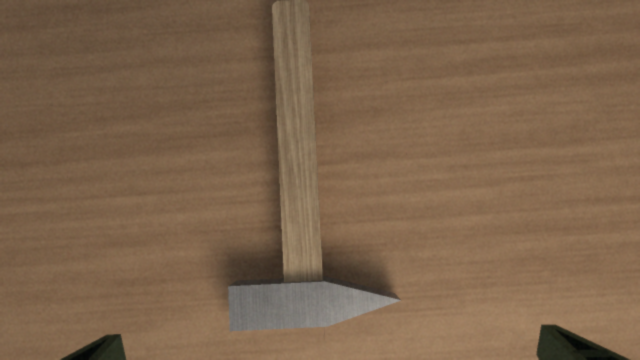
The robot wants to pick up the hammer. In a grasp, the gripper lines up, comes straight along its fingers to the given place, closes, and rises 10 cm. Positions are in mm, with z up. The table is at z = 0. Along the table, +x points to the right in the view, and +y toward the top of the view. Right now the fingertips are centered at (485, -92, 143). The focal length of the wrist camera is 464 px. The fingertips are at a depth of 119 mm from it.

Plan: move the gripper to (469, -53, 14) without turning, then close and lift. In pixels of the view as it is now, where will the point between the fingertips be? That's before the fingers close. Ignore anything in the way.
(297, 205)

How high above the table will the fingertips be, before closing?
14 mm

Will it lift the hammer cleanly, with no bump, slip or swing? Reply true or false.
true

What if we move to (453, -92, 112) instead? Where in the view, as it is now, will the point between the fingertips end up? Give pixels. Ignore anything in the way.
(231, 317)

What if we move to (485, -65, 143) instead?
(329, 239)
